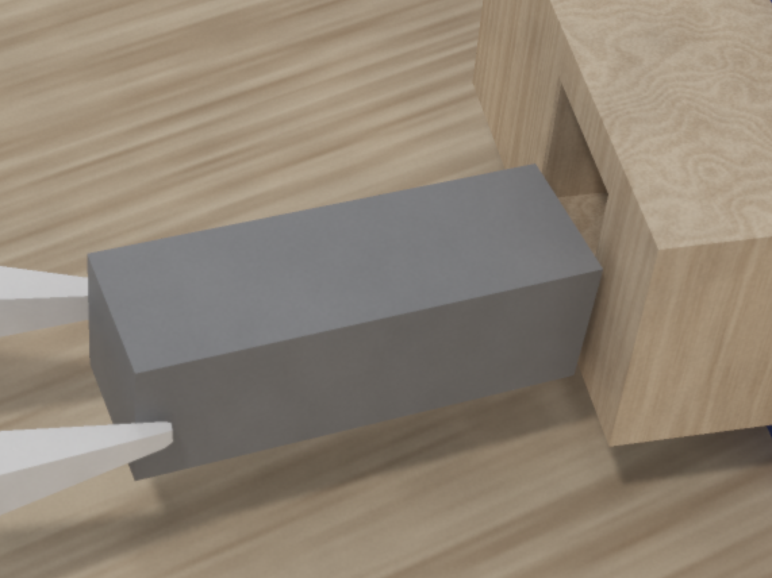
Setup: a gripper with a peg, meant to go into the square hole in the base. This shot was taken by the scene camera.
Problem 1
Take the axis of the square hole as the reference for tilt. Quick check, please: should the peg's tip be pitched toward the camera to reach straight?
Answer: Yes

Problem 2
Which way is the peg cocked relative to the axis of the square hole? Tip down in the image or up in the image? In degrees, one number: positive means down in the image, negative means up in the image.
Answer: -5

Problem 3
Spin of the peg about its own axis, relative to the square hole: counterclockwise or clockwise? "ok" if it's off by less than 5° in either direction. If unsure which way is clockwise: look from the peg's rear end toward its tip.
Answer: ok

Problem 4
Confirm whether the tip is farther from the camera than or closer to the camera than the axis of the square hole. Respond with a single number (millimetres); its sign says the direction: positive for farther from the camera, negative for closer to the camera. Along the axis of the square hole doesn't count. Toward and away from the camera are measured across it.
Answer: 1.0

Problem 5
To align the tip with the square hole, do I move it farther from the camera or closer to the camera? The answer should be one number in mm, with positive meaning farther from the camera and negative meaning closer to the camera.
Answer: -1.0
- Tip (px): x=554, y=270
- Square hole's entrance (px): x=570, y=197
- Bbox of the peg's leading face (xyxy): [511, 163, 603, 375]
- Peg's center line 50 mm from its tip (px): x=335, y=318
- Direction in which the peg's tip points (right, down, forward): [0.93, -0.21, 0.30]
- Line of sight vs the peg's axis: 66°
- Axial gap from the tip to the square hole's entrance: 4.8 mm
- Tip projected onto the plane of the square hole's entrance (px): x=576, y=267
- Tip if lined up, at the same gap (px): x=548, y=199
